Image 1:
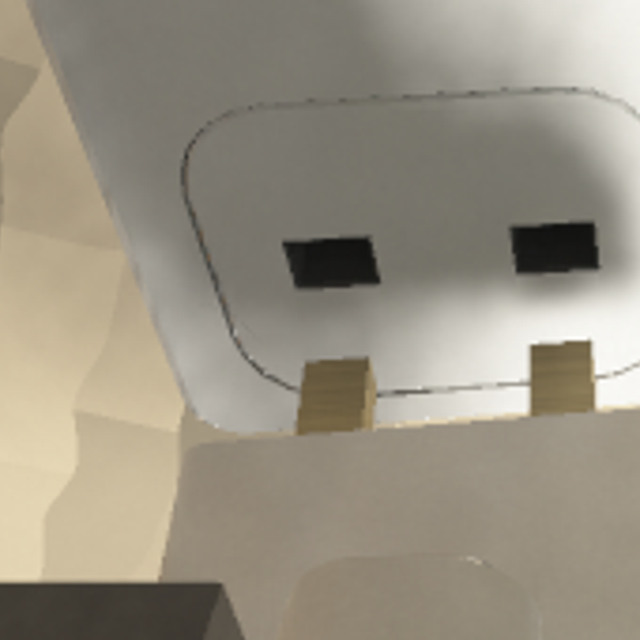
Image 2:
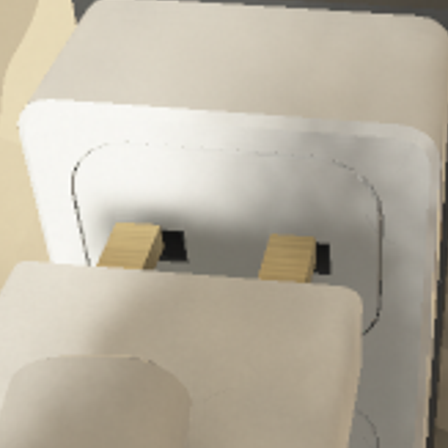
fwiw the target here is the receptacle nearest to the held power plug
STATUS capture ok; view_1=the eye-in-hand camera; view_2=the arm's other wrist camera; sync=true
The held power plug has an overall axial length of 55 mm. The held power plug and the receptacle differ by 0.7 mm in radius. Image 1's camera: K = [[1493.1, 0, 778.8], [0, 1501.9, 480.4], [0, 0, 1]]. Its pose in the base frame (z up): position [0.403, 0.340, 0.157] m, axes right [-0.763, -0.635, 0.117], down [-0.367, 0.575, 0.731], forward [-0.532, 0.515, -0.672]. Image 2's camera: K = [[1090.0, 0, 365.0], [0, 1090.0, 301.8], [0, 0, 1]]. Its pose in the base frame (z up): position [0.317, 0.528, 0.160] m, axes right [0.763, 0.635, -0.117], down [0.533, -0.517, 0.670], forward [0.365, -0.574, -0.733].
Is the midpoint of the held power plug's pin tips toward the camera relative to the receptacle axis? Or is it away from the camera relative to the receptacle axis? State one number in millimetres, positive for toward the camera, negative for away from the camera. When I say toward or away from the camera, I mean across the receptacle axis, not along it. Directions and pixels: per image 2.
7.7
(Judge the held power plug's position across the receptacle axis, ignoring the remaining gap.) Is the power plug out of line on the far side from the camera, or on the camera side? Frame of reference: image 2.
On the camera side, 7.7 mm.
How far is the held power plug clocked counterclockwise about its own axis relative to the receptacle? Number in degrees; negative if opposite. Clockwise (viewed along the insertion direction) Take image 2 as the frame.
0
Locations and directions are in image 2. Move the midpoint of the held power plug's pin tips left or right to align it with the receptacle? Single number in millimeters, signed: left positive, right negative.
-2.4
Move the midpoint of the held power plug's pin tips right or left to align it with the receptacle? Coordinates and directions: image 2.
right
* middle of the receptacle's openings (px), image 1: (444, 255)
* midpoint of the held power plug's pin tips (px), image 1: (452, 362)
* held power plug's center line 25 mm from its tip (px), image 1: (444, 552)
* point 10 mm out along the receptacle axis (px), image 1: (441, 322)
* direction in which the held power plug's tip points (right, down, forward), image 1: [-0.12, -0.73, 0.67]
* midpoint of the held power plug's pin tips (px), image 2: (217, 238)
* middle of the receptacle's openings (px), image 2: (230, 251)
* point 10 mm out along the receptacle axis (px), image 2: (215, 295)
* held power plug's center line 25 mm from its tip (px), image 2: (173, 364)
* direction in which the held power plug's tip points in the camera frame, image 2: [0.12, -0.67, 0.73]
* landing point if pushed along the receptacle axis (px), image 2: (227, 208)
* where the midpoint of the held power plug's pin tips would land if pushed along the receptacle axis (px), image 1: (454, 317)
